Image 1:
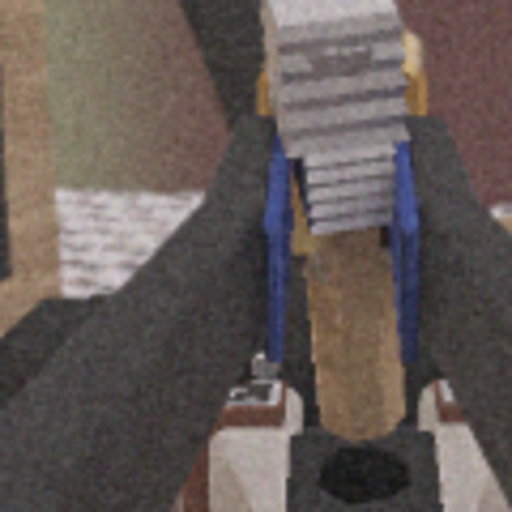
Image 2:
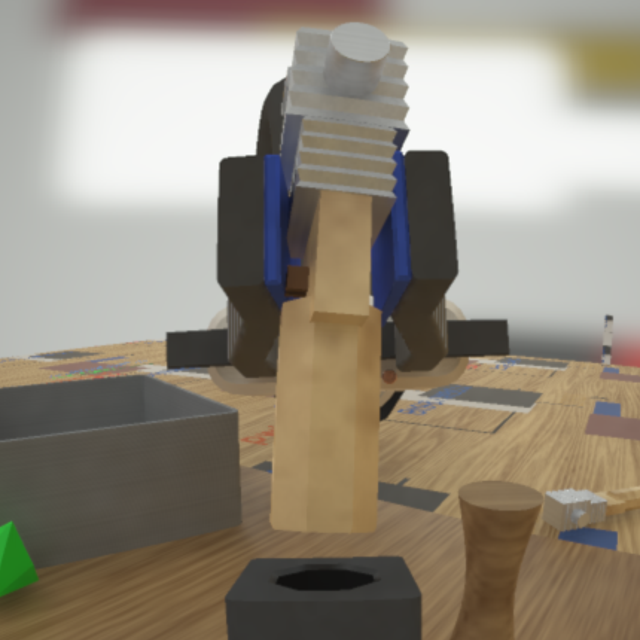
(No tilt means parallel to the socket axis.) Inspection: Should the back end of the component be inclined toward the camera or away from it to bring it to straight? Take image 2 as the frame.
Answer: The back end should be inclined 7° toward the camera.
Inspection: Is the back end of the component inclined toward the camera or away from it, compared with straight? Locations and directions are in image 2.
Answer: The back end is inclined 7° away from the camera.
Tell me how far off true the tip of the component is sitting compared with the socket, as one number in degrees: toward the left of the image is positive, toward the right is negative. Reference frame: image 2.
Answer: 3°
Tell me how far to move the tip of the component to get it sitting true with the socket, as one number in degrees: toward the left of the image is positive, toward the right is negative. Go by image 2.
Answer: -3°
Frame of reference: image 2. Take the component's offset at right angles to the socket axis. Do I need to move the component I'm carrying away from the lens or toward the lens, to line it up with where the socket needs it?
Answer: I need to move it away from the lens.
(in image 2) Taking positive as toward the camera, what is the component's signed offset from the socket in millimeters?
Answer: +5 mm
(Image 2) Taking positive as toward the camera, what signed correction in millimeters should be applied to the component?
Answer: -5 mm
